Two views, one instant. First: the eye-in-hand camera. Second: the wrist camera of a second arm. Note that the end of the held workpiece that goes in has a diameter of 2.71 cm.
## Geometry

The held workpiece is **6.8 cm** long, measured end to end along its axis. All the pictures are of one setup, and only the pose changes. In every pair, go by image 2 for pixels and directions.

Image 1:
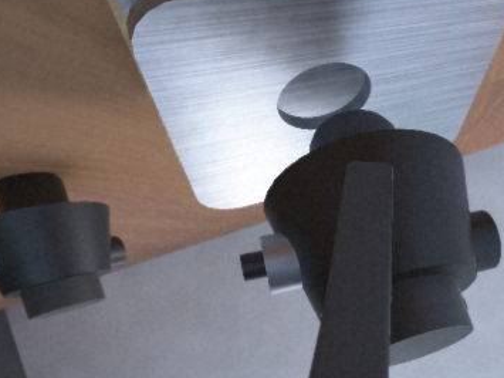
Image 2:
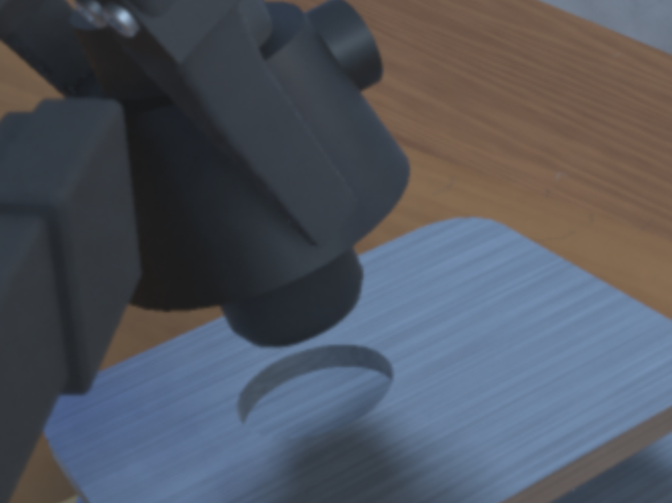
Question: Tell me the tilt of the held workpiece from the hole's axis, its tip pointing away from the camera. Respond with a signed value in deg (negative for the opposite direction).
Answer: 0

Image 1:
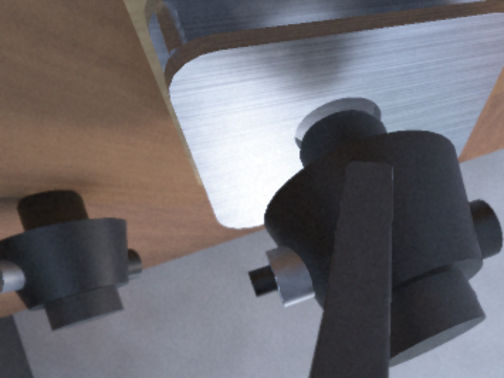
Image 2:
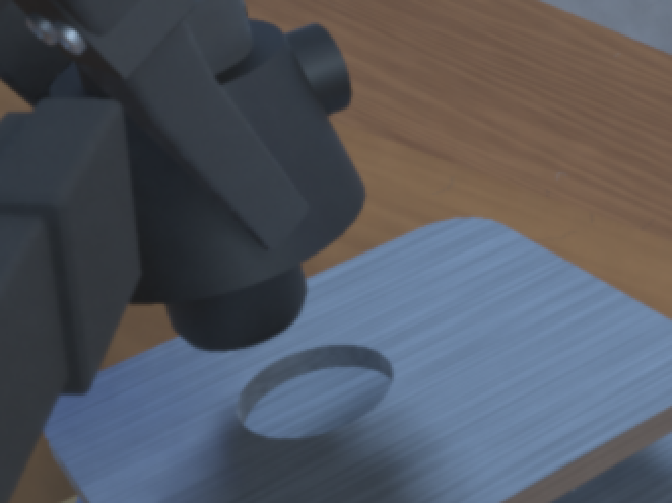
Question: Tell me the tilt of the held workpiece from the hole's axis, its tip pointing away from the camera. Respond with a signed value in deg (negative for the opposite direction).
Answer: 0

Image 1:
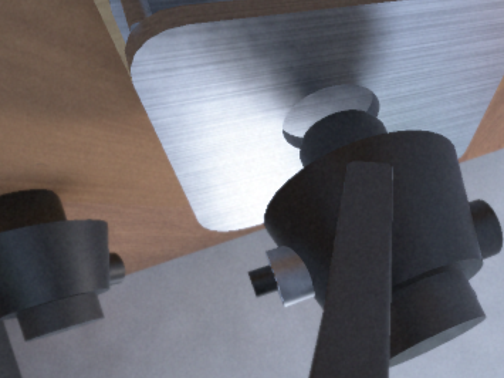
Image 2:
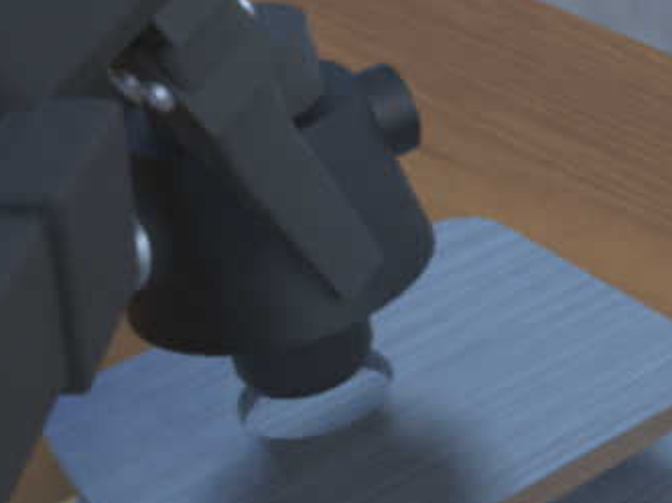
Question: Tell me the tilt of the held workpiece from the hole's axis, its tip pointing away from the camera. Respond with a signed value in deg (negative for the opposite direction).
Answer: 0

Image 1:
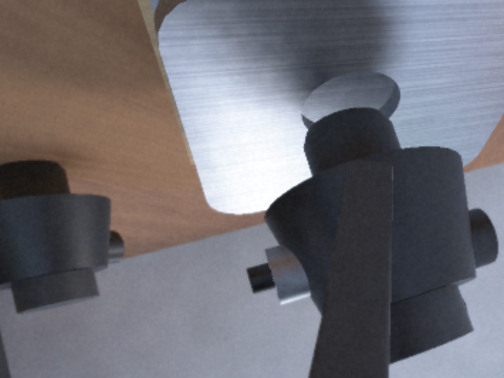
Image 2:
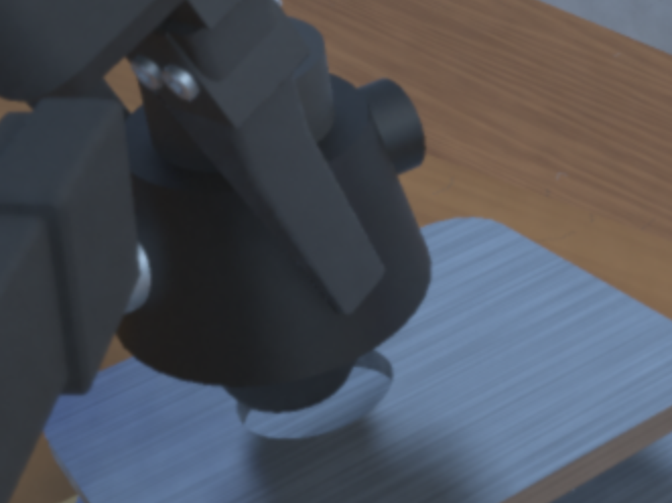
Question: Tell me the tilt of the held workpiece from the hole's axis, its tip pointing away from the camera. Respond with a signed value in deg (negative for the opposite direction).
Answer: 8

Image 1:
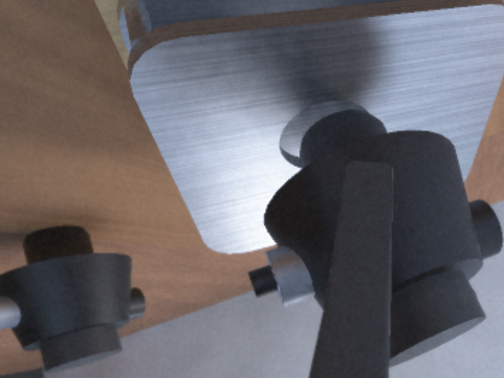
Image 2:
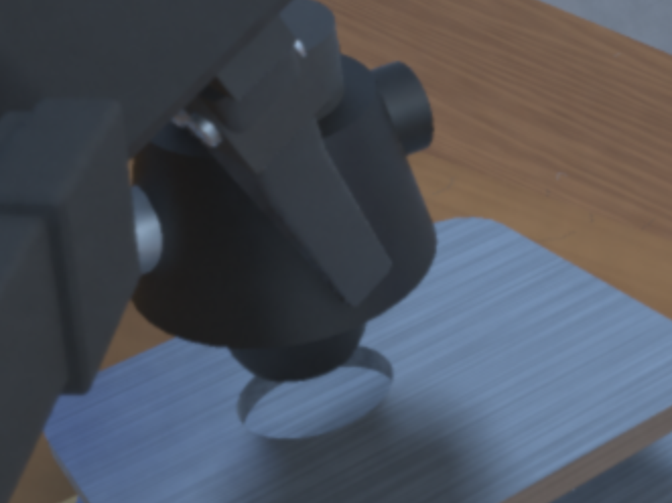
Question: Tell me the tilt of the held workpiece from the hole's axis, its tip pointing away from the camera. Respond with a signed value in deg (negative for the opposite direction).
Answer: 6
